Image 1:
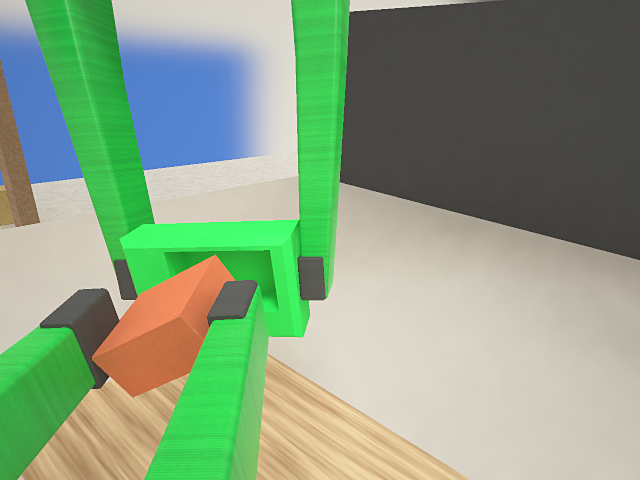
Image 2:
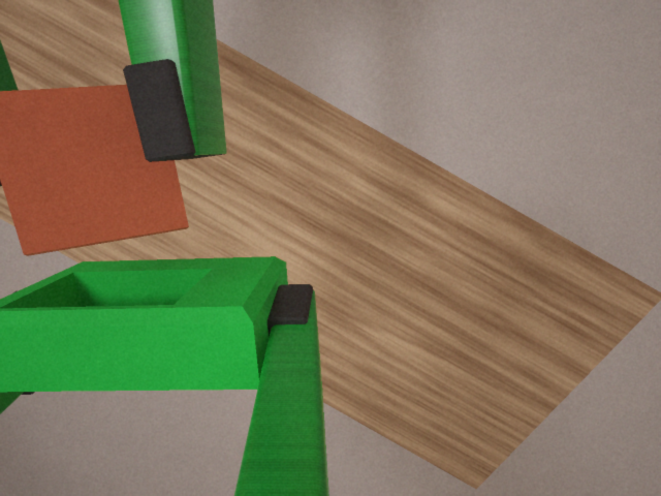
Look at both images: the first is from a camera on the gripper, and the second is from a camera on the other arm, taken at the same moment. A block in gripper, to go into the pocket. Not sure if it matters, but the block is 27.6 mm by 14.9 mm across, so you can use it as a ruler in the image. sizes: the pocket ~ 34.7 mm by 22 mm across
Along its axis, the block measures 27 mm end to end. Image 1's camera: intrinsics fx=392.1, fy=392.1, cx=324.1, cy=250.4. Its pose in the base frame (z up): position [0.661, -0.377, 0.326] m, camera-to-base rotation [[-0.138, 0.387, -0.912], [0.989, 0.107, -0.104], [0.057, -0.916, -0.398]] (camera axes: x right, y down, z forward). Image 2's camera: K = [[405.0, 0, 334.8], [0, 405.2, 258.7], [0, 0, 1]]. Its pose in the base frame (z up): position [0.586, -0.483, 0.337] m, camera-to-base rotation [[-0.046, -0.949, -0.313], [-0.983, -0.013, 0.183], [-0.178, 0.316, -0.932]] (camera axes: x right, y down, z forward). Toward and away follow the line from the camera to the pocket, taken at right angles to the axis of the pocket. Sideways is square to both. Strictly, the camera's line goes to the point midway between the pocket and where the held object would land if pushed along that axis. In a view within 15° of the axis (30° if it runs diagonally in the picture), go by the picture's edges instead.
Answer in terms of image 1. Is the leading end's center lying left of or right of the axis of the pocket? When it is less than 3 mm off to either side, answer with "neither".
left

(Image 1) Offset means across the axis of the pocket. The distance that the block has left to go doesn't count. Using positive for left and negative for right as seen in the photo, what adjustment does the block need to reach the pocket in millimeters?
-4.7 mm

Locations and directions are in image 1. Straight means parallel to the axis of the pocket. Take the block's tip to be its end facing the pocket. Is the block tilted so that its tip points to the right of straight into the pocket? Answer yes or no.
no

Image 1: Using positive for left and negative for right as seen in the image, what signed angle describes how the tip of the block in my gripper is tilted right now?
6.7°

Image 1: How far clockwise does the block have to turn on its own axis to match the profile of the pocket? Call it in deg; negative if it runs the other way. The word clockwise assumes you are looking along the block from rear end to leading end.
24.3

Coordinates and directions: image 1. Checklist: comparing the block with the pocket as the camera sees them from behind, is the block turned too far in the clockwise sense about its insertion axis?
No

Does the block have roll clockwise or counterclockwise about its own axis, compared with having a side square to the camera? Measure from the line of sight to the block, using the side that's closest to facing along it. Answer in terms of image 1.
clockwise

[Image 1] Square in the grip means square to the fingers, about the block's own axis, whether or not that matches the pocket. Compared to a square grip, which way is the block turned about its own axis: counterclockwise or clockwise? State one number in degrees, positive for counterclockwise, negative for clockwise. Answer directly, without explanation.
24.3
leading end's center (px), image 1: (193, 293)
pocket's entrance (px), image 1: (222, 282)
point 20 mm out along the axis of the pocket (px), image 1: (194, 318)
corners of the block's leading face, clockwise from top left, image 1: (140, 292), (215, 253), (246, 293), (173, 328)
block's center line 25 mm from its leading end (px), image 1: (158, 353)
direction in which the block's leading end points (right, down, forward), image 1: [0.04, -0.47, 0.88]
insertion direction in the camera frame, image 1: [0.14, -0.41, 0.90]
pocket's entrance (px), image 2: (116, 286)
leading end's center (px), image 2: (117, 237)
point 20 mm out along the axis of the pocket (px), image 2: (97, 193)
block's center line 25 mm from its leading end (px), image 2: (83, 108)
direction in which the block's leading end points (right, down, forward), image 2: [0.14, 0.97, 0.21]
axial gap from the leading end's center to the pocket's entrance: 1.14 cm
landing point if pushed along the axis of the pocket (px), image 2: (127, 290)
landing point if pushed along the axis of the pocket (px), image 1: (209, 274)
